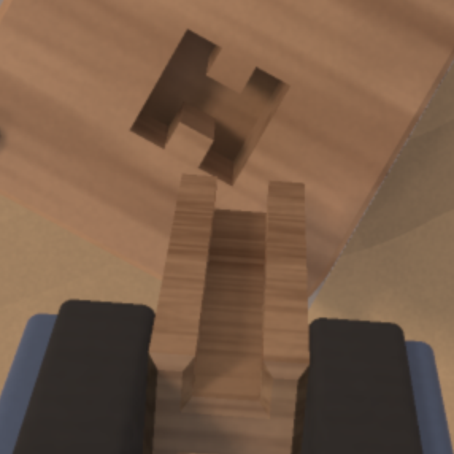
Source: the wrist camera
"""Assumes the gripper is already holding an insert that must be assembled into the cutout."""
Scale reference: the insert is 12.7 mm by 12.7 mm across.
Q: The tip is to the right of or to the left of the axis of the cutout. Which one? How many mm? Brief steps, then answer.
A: Tip at (239, 229), cutout at (210, 108)
Gap along the axis ≈ 12.0 mm
Pushed straight in, it lands at (240, 189)
Its miss has a component of 35.5 px to the right
Scale that way ≈ 8.7 px/mm
Offset = 35.5 / 8.7 = 4.1 mm
Final answer: right, 4.1 mm
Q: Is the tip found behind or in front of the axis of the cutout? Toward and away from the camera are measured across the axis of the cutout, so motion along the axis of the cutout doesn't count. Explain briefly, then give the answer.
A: Tip at (239, 229), cutout at (210, 108)
Gap along the axis ≈ 12.0 mm
Pushed straight in, it lands at (240, 189)
Its miss has a component of 79.5 px away from the viewer
Scale that way ≈ 8.51 px/mm
Offset = 79.5 / 8.51 = 9.3 mm
Final answer: behind
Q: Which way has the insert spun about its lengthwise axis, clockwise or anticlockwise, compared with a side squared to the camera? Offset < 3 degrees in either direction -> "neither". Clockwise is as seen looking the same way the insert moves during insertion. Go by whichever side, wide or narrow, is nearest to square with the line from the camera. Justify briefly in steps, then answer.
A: Across its tip, its midline runs from (187, 225) to (291, 233)
Square to the camera, that would run from (187, 225) to (291, 233)
So it's rolled about 0°
Final answer: neither
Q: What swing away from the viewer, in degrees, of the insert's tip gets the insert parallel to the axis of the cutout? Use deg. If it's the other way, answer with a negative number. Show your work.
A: Tip at (239, 229)
30 mm back along its center line: (223, 424)
If it were straight, that would be at (235, 375)
The difference has a component of 52.0 px away from the viewer
At about 12.05 px/mm, that's 52.0 / 12.05 = 4.3 mm
Its back end leans asin(4.3 / 30) = 8° that way, so its tip points toward the viewer
Final answer: 8
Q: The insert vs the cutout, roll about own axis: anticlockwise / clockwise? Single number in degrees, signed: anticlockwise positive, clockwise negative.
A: 25
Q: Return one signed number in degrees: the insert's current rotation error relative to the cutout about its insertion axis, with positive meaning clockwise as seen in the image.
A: -25
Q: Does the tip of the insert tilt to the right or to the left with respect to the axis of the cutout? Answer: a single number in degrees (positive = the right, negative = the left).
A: 1
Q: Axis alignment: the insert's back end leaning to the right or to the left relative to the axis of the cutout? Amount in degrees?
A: left, 1 degree
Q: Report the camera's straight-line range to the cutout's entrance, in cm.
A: 13.7 cm
